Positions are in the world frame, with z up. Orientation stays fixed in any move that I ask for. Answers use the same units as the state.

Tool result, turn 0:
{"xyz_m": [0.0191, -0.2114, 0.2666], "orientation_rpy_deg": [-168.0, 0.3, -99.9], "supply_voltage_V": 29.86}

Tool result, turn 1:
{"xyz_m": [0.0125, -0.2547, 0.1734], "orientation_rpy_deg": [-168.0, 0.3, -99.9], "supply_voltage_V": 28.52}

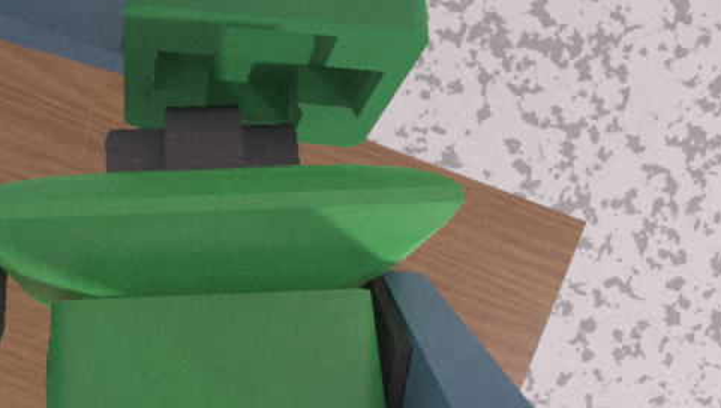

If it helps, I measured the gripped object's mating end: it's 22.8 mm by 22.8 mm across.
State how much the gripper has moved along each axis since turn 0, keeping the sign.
[-0.0066, -0.0433, -0.0932]
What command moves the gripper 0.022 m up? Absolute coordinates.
[0.0125, -0.2547, 0.1954]
